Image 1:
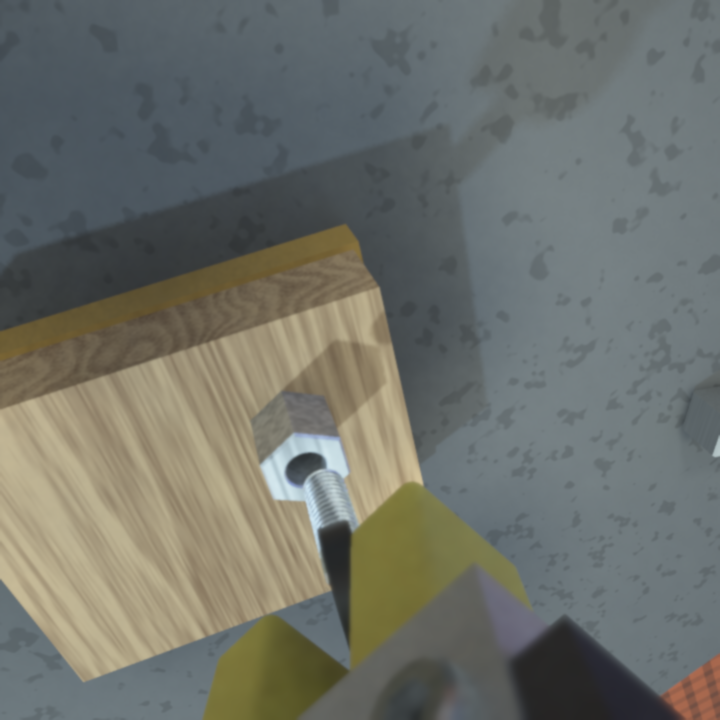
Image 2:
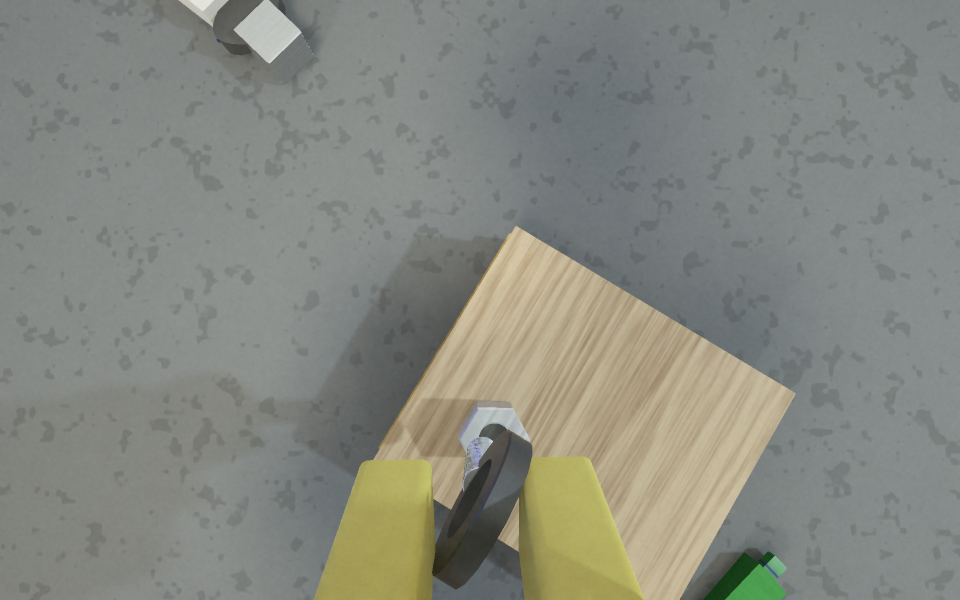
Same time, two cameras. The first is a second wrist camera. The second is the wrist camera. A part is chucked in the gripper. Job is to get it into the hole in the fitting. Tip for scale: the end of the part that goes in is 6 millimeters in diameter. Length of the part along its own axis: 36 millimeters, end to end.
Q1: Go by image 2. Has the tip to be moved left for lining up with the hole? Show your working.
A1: Tip at (482, 451), hole at (494, 439)
Gap along the axis ≈ 6.7 mm
Pushed straight in, it lands at (481, 444)
Its miss has a component of 12.9 px left
Scale that way ≈ 4.98 px/mm
Offset = 12.9 / 4.98 = 2.6 mm
Final answer: no
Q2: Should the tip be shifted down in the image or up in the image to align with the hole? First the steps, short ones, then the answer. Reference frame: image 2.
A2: Tip at (482, 451), hole at (494, 439)
Gap along the axis ≈ 6.7 mm
Pushed straight in, it lands at (481, 444)
Its miss has a component of 5.0 px down in the image
Scale that way ≈ 5.05 px/mm
Offset = 5.0 / 5.05 = 1.0 mm
Final answer: up
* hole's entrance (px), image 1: (306, 470)
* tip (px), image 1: (323, 485)
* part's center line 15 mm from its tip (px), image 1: (345, 558)
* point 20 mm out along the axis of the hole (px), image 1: (337, 570)
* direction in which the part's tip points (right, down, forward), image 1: [-0.22, -0.43, 0.87]
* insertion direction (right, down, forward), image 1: [-0.26, -0.50, 0.83]
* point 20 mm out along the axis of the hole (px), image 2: (499, 463)
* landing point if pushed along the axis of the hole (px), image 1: (314, 456)
